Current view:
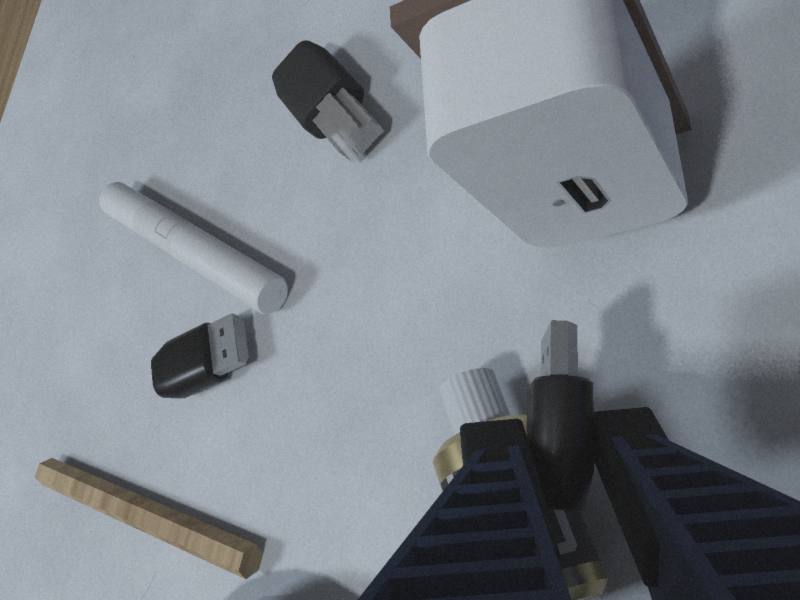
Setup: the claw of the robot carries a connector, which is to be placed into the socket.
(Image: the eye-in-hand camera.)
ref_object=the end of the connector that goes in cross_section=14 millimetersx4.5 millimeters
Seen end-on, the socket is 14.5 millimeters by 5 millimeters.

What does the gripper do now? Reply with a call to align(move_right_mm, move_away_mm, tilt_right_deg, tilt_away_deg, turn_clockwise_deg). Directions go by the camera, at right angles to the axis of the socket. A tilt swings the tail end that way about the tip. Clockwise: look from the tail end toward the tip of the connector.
align(7.5, 2.3, 7, -2, -27)
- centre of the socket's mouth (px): (586, 194)
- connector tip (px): (559, 330)
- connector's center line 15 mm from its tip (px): (559, 420)
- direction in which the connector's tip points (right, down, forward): [0.06, -0.96, 0.27]
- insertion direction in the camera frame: [-0.05, -0.94, 0.33]
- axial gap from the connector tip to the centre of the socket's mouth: 25 mm
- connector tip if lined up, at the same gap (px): (605, 329)
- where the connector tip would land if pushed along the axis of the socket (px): (543, 194)
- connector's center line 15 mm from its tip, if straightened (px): (570, 420)
